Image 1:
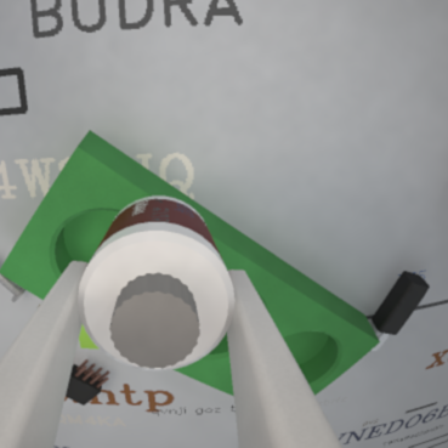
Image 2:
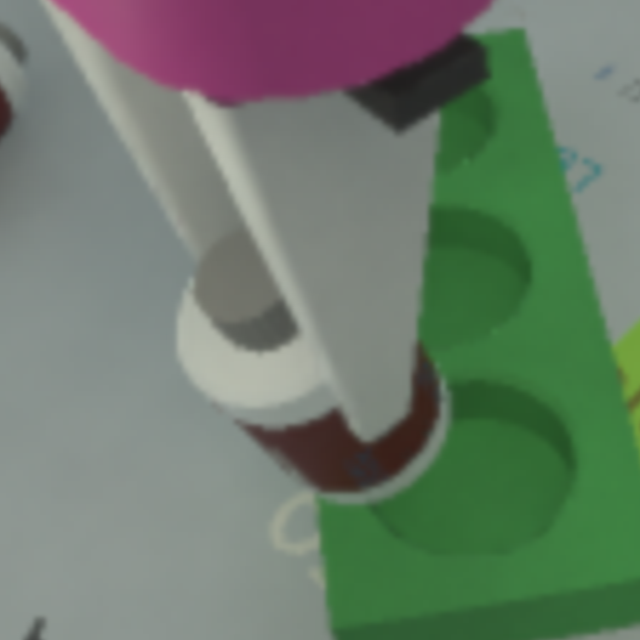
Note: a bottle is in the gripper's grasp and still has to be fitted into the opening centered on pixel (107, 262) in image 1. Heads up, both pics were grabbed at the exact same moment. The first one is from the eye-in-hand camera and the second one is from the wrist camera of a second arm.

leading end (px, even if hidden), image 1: (158,246)
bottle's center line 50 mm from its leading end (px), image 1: (156,298)
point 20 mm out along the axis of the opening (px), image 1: (100,290)
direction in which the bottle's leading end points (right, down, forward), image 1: [0.03, -0.07, 1.00]
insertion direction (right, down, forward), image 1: [0.05, -0.33, 0.94]
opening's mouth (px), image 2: (471,459)
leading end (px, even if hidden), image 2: (365,422)
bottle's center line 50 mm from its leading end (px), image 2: (281,322)
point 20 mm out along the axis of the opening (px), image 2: (465,410)
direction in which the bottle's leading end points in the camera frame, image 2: [0.20, 0.44, 0.87]
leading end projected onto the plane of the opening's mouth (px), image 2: (368,436)
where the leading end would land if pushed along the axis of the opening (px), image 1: (159,238)

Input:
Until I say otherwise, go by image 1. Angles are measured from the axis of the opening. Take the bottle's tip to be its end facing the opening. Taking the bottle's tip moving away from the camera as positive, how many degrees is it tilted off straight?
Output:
14.9°

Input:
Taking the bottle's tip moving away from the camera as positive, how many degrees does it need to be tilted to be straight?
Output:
-14.9°

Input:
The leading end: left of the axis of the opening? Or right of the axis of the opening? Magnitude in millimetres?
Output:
right, 19.2 mm

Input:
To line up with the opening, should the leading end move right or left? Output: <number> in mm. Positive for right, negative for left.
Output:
-19.2

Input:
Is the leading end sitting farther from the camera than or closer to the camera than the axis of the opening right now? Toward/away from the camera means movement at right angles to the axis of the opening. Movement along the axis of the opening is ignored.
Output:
closer

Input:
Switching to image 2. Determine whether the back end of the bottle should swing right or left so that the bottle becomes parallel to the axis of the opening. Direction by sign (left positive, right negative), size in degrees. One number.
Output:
-12.8
